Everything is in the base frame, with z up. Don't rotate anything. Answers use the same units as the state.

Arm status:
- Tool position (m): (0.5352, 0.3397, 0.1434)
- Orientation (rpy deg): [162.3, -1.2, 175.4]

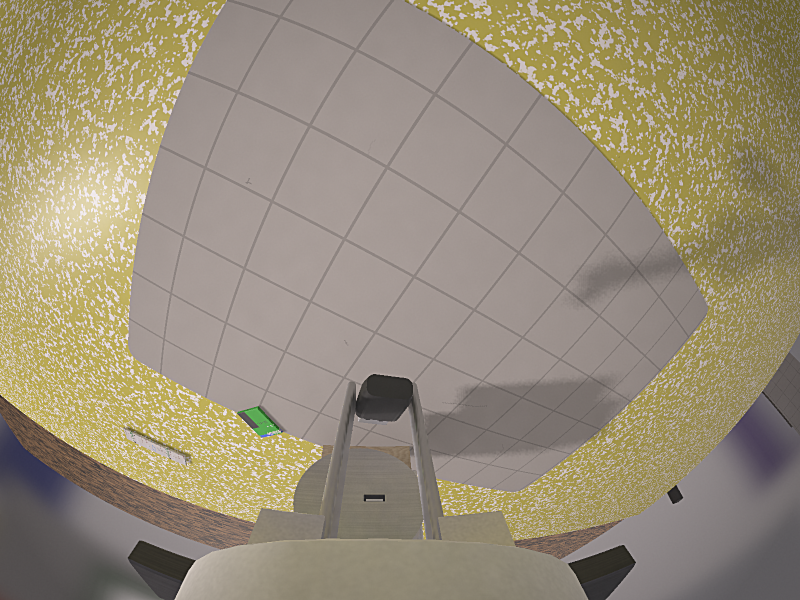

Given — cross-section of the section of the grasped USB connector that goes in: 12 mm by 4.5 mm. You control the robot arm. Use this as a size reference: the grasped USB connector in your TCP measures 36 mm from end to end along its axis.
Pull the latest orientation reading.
[162.3, -1.2, 175.4]
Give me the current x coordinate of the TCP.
0.5352
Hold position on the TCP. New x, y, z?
(0.5352, 0.3397, 0.1434)
